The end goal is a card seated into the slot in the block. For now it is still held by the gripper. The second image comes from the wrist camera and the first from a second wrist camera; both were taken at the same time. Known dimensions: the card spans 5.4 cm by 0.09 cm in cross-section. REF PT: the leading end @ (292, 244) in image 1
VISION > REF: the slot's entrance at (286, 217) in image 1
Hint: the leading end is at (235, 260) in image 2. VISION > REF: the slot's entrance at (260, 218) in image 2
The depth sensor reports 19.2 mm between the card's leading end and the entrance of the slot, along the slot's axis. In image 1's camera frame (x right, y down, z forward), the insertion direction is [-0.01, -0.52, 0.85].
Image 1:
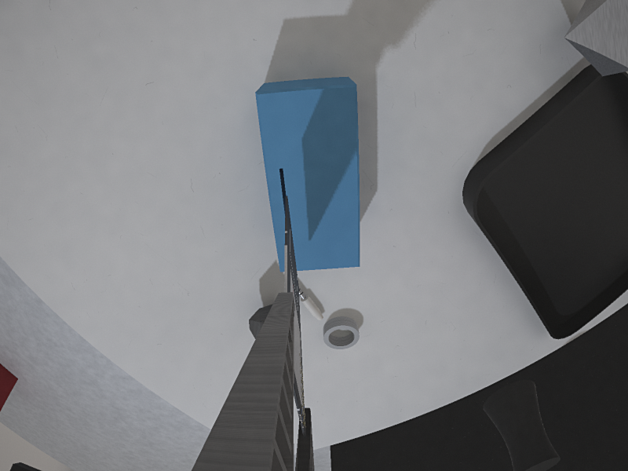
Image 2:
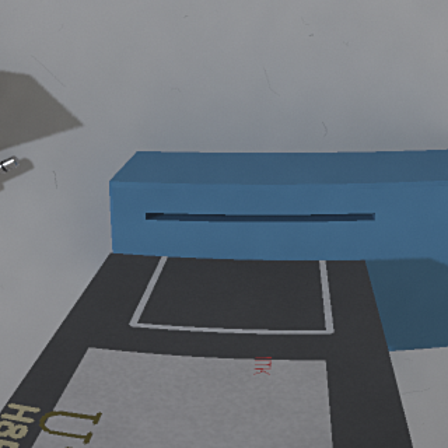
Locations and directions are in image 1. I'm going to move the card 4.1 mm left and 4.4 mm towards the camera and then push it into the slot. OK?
Not yet. Tilt the card's rear end 3 degrees left, pivoting on its leading end. Then make that move, and push it straight in.
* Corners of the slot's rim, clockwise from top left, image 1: (279, 169), (283, 169), (293, 258), (290, 259)
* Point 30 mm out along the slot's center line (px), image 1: (283, 248)
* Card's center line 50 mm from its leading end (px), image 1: (294, 321)
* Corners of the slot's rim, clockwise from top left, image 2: (147, 212), (373, 213), (372, 220), (147, 219)
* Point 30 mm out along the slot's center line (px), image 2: (259, 266)
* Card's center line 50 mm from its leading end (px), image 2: (205, 403)
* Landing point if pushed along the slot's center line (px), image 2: (238, 231)
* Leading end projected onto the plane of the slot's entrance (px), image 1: (294, 225)

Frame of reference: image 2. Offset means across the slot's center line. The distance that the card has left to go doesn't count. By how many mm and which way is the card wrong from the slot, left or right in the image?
4.8 mm left
